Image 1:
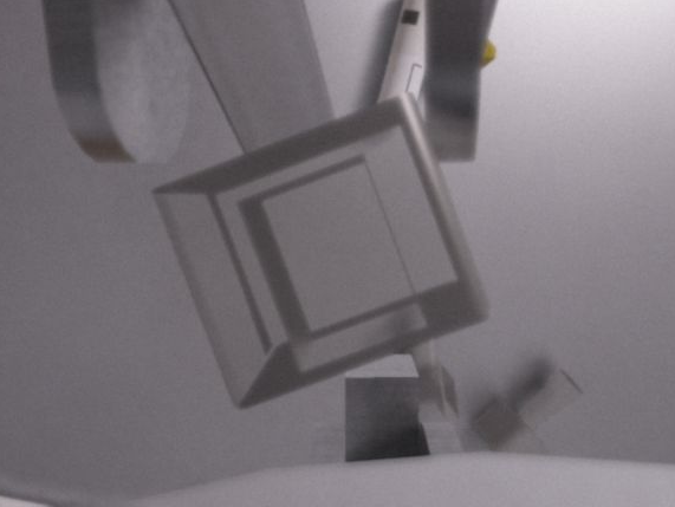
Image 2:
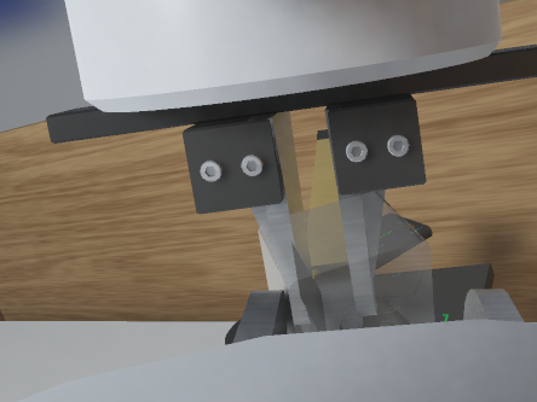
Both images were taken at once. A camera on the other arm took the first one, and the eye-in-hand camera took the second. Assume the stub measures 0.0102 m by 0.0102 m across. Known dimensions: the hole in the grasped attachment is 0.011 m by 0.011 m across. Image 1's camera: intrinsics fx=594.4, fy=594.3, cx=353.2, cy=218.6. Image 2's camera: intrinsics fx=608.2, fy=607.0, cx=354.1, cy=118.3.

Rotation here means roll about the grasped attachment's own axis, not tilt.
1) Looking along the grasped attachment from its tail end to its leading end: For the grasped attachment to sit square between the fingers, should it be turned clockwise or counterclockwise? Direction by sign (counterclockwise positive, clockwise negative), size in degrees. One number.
-6
